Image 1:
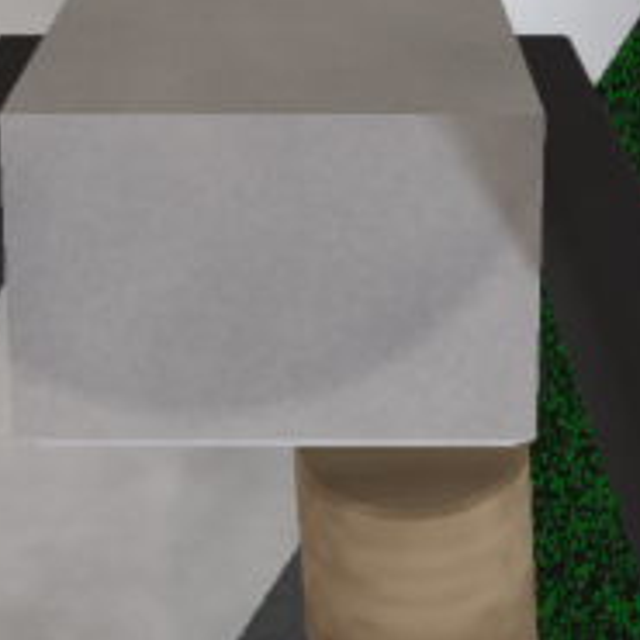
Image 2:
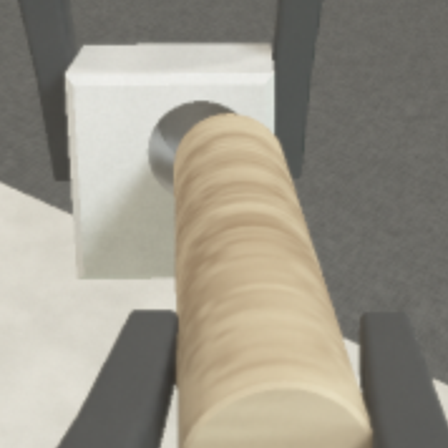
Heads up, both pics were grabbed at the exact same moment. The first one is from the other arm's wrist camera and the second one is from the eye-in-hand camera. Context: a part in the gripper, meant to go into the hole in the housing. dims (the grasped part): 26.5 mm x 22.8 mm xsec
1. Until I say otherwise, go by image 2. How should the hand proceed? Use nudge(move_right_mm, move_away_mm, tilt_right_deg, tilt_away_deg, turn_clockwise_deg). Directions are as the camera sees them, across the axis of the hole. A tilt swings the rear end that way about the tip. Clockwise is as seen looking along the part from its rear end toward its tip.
nudge(-5.9, 0.6, -4, 0, -3)
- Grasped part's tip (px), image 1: [409, 438]
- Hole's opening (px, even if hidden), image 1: [348, 352]
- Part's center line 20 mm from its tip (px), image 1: [420, 619]
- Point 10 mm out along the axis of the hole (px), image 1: [348, 446]
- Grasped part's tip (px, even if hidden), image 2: [229, 165]
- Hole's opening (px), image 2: [201, 152]
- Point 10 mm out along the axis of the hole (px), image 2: [200, 167]
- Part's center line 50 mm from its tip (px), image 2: [245, 264]
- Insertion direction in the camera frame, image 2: [-0.04, -0.28, 0.96]
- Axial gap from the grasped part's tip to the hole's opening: 9 mm
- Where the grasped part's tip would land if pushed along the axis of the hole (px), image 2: [229, 152]
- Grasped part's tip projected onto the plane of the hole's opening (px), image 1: [410, 352]
